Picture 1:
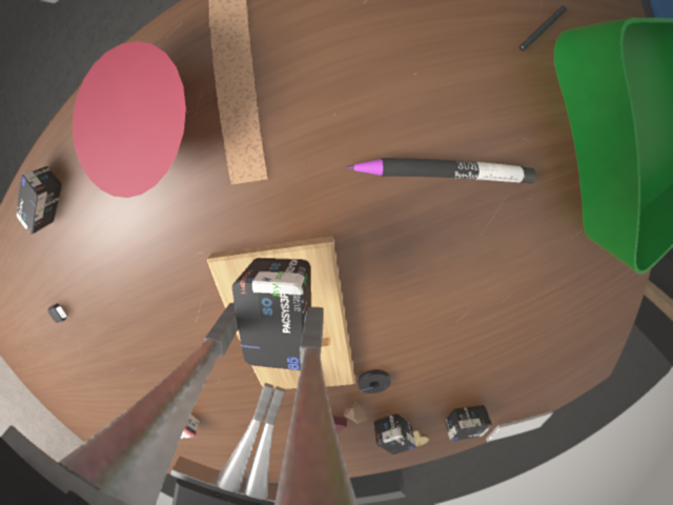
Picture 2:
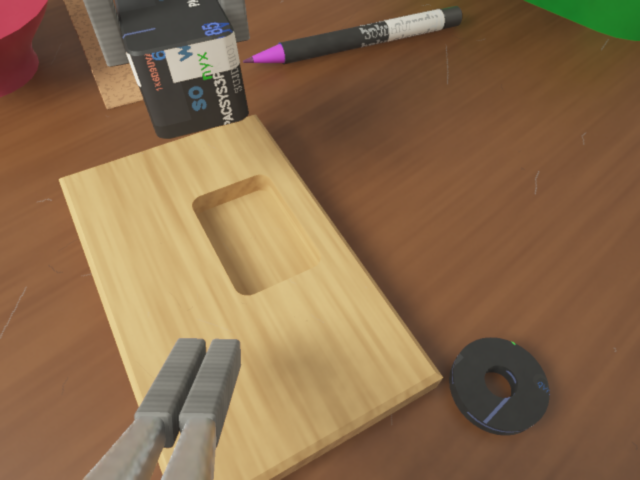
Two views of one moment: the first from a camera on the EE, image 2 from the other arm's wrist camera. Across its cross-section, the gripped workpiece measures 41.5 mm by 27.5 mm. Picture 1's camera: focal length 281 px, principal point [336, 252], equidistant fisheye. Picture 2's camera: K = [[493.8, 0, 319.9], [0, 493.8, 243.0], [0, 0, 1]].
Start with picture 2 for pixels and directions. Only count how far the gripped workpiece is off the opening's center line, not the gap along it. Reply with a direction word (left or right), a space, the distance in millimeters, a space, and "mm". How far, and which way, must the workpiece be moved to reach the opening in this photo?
right 12 mm

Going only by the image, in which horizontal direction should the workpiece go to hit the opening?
Rightward

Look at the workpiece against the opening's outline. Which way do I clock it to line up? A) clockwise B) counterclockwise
B

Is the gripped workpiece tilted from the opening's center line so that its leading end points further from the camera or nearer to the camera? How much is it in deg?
7.1 degrees nearer

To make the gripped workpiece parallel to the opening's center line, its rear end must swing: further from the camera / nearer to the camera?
Nearer

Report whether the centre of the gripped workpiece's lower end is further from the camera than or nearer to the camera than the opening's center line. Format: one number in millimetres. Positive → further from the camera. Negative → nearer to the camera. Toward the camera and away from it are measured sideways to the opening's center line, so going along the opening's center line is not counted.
36

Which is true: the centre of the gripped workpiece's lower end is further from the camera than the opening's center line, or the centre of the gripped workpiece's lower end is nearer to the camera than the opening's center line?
Further

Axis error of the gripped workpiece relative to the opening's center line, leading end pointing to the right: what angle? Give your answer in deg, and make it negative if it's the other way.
3.7

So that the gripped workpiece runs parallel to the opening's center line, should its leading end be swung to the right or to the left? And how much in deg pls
3.7 degrees left
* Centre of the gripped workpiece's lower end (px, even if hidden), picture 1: [282, 299]
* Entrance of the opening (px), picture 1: [305, 323]
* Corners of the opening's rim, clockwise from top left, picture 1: [275, 298], [322, 293], [333, 345], [291, 349]
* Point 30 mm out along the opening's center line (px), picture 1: [301, 359]
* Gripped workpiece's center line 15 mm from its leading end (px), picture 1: [275, 315]
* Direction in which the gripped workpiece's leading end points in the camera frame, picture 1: [0.03, -0.32, 0.95]
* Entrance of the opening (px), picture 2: [254, 229]
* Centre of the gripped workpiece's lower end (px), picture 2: [193, 94]
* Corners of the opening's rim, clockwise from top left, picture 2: [187, 200], [265, 171], [326, 261], [240, 300]
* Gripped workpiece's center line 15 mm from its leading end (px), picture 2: [180, 49]
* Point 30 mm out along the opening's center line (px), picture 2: [246, 163]
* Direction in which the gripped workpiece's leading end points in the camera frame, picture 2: [0.05, 0.66, 0.75]
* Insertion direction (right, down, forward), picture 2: [-0.04, 0.57, 0.82]
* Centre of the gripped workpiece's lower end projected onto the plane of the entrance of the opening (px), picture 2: [205, 154]
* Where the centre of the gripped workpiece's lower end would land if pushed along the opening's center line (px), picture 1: [290, 271]

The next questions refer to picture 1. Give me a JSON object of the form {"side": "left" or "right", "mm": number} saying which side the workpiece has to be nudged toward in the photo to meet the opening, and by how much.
{"side": "right", "mm": 14}

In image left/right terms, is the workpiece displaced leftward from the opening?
Yes
